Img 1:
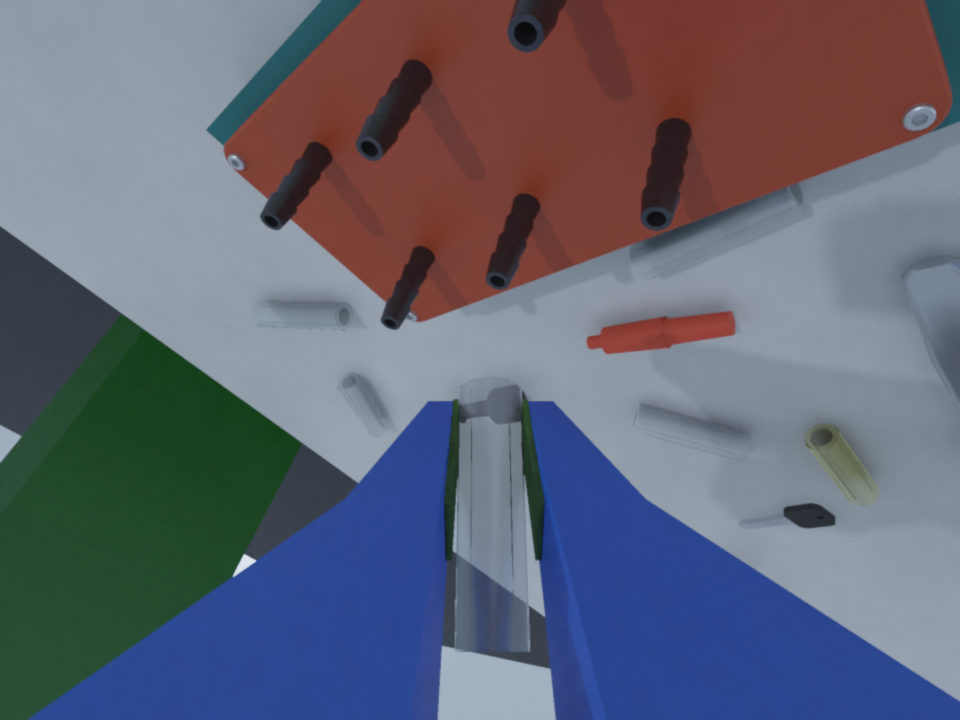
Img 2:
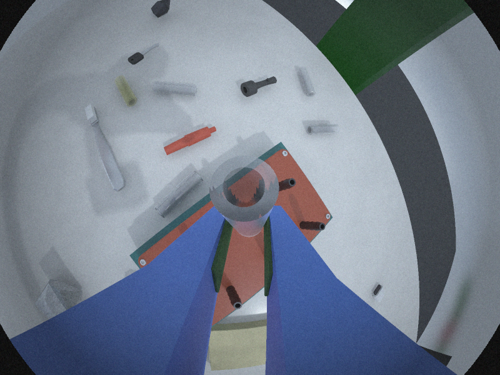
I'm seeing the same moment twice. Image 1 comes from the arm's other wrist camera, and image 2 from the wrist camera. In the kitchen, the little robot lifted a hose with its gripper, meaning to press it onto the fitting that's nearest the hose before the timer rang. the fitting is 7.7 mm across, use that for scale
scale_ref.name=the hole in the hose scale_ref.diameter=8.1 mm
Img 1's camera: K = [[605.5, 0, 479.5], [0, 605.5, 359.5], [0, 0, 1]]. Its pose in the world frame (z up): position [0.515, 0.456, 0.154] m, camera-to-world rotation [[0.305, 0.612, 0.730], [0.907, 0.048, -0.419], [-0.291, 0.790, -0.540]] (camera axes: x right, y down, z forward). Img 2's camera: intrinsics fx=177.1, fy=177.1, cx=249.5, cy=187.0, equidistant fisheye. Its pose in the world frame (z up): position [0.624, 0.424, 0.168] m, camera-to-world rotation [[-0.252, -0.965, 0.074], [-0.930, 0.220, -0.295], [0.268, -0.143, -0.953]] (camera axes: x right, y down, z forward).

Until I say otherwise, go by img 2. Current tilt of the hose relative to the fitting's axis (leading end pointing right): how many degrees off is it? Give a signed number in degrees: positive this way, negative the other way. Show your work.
Leading end at (248, 222)
50 mm back along its center line: (244, 187)
If it were straight, that would be at (312, 233)
The difference has a component of 63.3 px left
At about 4.58 px/mm, that's 63.3 / 4.58 = 13.8 mm
Its back end leans asin(13.8 / 50) = 16° that way, so its leading end points right
=> 16
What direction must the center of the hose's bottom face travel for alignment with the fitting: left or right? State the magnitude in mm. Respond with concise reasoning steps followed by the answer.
Leading end at (248, 222), fitting at (247, 220)
Gap along the axis ≈ 30.3 mm
Pushed straight on, it lands at (236, 220)
Its miss has a component of 10.9 px left
Scale that way ≈ 1.53 px/mm
Offset = 10.9 / 1.53 = 7.1 mm
=> right, 7.1 mm
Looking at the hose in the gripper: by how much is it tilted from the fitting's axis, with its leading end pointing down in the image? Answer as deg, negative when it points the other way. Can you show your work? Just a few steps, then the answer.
Leading end at (248, 222)
50 mm back along its center line: (244, 187)
If it were straight, that would be at (312, 233)
The difference has a component of 46.9 px up in the image
At about 5.07 px/mm, that's 46.9 / 5.07 = 9.3 mm
Its back end leans asin(9.3 / 50) = 11° that way, so its leading end points down in the image
=> 11
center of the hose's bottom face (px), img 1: (490, 389)
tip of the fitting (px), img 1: (497, 281)
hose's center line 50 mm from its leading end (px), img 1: (492, 646)
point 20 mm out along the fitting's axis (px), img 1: (472, 344)
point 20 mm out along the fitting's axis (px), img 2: (256, 221)
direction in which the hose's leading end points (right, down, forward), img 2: [0.01, 0.33, 0.94]
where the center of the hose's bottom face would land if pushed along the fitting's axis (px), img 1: (525, 286)
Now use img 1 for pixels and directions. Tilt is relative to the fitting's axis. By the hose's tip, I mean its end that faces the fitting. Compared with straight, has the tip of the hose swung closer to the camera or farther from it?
closer
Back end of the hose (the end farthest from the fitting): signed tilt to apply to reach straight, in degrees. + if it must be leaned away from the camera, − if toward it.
-7°
